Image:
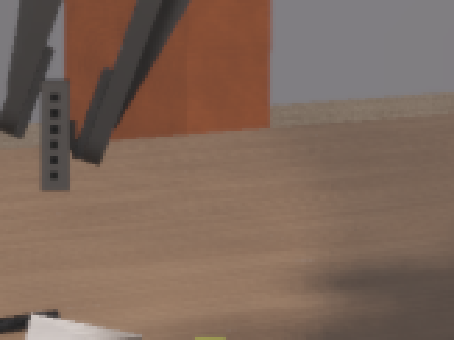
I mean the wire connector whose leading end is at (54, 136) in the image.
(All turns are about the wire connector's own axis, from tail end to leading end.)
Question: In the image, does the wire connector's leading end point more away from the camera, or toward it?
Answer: toward
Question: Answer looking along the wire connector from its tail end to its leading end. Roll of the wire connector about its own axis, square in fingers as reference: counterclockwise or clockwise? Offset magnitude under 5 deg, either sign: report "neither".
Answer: clockwise
